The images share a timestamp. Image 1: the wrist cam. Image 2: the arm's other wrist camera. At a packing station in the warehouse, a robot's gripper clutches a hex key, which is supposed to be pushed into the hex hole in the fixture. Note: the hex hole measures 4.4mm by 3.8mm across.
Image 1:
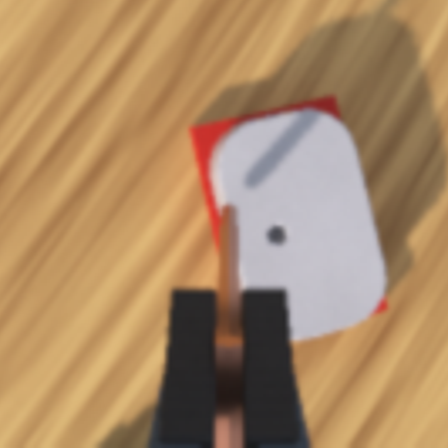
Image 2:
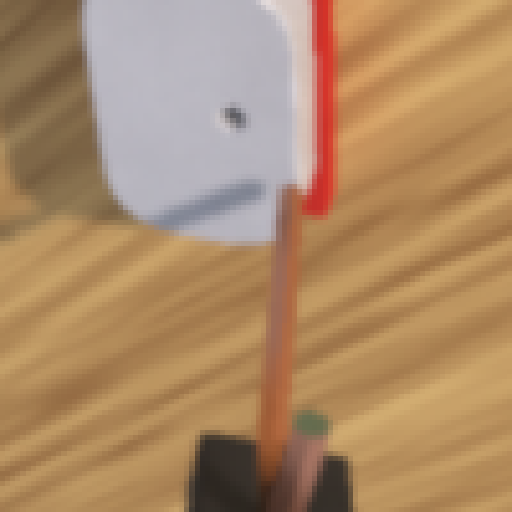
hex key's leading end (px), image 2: x=290, y=194
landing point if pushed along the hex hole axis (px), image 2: x=299, y=171
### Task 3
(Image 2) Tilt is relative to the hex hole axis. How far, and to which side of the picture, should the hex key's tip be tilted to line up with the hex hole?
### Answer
9° to the right
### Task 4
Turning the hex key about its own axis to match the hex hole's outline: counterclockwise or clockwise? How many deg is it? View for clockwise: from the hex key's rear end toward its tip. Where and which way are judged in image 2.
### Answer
Unclear from this view: probably between 7° clockwise and 37° counterclockwise. I'd look again from closer, or from another side.
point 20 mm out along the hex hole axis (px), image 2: x=186, y=223
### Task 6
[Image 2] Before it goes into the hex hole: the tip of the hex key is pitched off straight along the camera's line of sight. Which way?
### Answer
Away from the lens
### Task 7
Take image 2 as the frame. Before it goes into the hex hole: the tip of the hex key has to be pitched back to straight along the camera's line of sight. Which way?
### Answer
Toward the lens
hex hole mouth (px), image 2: x=231, y=119
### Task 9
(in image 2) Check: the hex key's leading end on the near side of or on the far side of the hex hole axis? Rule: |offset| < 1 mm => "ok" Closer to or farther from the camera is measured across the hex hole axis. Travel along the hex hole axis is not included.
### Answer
far side
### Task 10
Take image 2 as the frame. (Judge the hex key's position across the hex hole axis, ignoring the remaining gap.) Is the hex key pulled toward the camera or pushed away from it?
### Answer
pushed
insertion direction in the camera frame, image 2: [0.29, -0.72, 0.63]
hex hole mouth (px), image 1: x=277, y=234
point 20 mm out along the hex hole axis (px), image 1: x=302, y=243
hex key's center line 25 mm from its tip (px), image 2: x=281, y=312
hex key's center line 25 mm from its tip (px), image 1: x=229, y=250
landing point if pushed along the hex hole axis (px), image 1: x=225, y=210
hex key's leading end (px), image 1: x=229, y=211
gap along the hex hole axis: 4.5 mm
